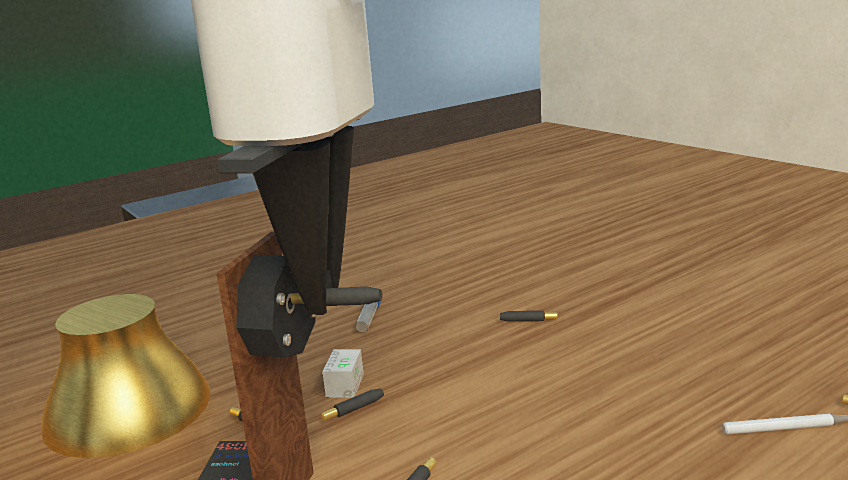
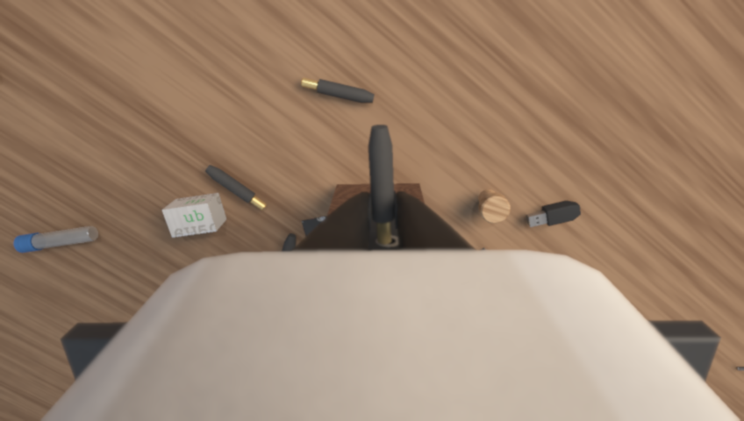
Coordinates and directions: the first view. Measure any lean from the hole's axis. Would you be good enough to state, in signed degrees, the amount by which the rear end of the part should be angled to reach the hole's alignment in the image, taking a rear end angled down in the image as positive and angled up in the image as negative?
+5°
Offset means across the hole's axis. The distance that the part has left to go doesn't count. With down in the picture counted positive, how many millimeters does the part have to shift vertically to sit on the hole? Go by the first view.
2 mm
